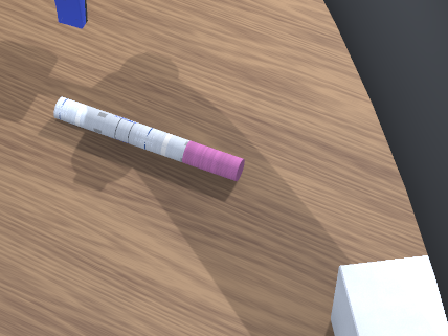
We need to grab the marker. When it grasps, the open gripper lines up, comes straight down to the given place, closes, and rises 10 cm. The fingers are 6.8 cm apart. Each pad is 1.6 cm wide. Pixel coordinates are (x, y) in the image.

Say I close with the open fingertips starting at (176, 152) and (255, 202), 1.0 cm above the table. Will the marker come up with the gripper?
No.
